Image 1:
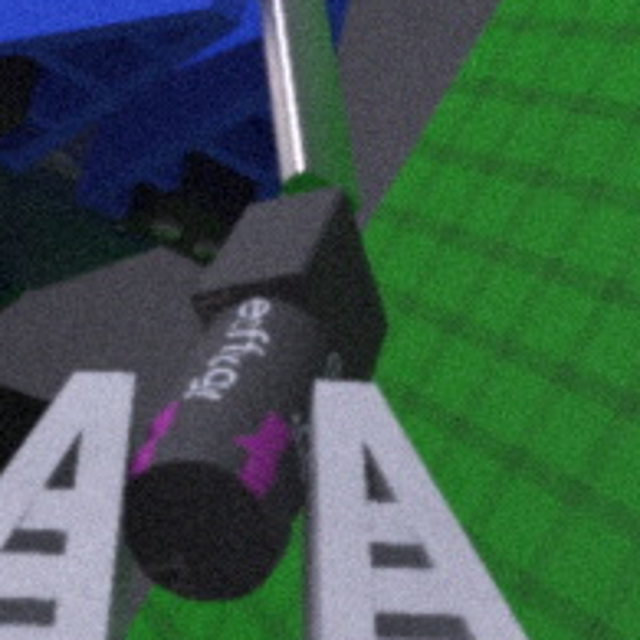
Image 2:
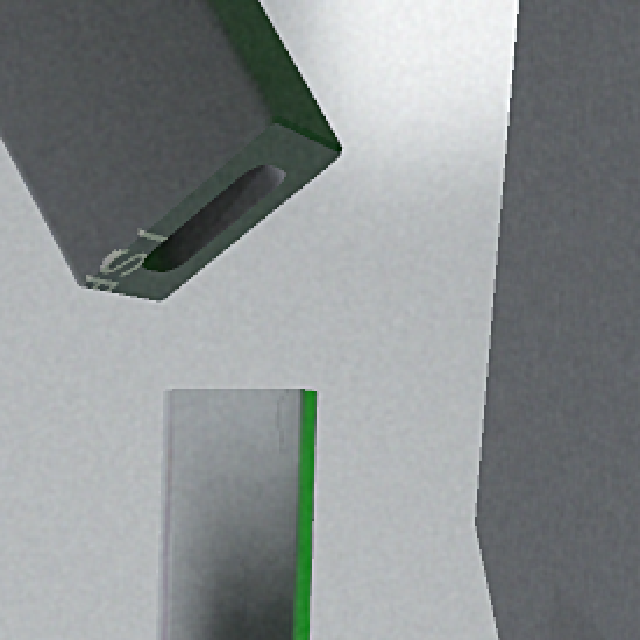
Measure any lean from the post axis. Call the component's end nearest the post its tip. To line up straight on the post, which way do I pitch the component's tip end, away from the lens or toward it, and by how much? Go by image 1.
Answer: Toward the lens, 27°
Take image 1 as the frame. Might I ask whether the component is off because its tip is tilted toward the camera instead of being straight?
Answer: No
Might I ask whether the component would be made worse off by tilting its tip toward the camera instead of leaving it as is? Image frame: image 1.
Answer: No
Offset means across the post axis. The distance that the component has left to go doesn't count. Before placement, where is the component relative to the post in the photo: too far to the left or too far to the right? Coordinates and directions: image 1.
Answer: It's too far to the left.
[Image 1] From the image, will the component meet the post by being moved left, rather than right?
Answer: No
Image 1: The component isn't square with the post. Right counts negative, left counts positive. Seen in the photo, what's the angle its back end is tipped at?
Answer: 14°
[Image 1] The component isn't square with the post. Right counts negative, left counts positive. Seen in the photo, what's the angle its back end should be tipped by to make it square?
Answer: -14°
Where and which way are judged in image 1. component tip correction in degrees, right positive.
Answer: -14
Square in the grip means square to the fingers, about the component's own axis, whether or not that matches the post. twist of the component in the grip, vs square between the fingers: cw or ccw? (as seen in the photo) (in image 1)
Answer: ccw
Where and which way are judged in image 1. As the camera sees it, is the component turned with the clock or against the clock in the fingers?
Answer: against
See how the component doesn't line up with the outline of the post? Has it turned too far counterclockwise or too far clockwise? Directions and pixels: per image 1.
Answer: clockwise
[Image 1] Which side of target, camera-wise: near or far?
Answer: Near.
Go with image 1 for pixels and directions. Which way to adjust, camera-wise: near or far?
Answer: Far.
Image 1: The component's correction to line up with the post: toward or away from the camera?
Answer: Away
